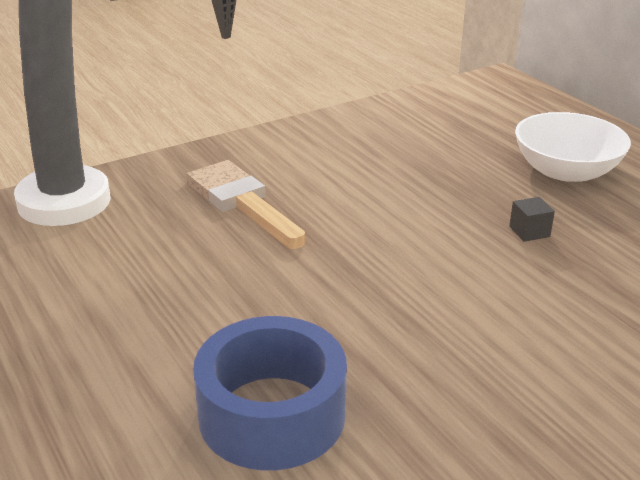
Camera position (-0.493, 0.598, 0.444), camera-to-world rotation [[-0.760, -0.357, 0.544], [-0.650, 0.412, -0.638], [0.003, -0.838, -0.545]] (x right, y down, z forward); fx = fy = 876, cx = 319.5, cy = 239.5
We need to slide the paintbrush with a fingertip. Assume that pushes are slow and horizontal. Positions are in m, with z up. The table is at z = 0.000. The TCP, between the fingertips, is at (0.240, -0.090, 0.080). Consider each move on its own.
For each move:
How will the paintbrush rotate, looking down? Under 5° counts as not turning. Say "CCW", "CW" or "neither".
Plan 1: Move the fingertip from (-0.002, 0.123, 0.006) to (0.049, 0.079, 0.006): CCW
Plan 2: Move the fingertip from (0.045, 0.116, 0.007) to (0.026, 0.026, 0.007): CCW
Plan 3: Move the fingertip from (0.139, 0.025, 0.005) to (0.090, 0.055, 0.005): neither
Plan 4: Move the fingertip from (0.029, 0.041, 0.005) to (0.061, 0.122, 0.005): CW
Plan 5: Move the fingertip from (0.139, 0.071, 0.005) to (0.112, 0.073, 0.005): neither
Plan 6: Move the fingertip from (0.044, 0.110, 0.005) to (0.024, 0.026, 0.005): CCW
